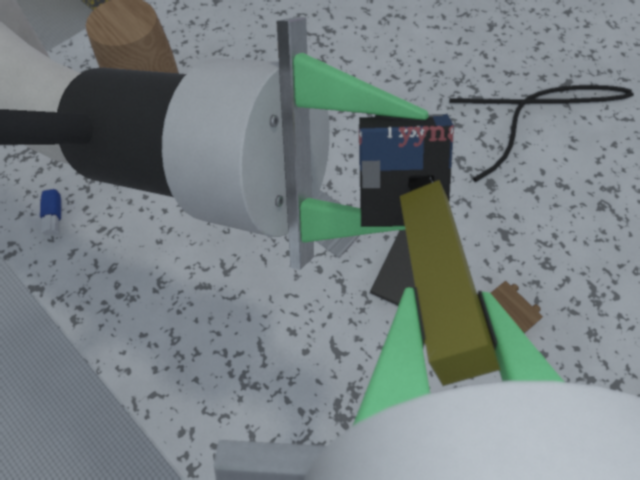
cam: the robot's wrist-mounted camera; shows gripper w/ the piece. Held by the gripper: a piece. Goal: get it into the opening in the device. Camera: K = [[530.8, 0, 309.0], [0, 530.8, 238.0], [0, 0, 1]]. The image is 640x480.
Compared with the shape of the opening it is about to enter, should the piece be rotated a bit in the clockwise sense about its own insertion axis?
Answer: Yes
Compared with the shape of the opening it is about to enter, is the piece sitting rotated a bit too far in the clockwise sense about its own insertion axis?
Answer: No
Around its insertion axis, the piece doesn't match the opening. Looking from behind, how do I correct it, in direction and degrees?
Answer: Clockwise by 24°
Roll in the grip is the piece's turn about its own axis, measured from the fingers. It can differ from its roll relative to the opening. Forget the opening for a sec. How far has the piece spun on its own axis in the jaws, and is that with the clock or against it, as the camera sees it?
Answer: 30 degrees against the clock
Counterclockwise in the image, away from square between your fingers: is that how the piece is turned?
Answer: Yes
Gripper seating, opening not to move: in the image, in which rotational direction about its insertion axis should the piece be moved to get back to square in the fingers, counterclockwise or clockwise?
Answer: Clockwise
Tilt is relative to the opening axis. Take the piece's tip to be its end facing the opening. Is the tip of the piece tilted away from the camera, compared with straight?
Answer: No
